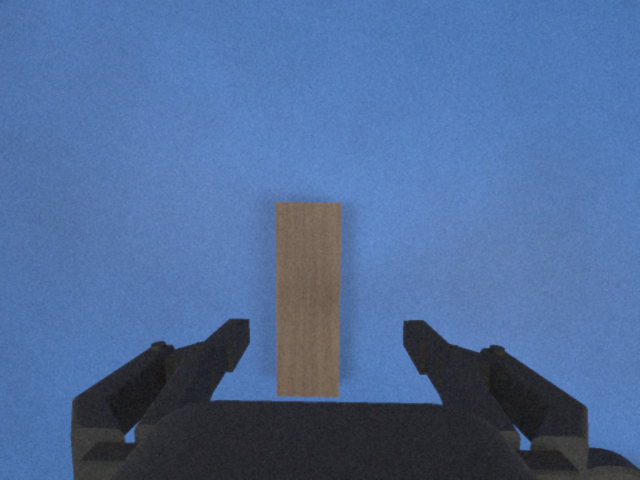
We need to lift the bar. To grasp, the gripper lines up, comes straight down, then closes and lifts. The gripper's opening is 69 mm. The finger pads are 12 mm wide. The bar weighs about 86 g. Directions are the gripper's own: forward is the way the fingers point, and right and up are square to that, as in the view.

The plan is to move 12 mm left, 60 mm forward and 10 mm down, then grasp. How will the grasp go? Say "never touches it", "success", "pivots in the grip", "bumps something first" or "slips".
never touches it

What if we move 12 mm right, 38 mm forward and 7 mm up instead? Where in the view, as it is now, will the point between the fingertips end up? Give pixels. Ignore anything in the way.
(346, 294)

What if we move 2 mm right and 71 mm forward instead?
(329, 291)

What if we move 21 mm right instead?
(373, 332)

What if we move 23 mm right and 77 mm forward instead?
(359, 289)

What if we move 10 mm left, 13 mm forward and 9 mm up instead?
(304, 302)

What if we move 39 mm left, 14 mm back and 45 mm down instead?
(232, 447)

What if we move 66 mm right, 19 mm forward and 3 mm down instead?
(456, 324)
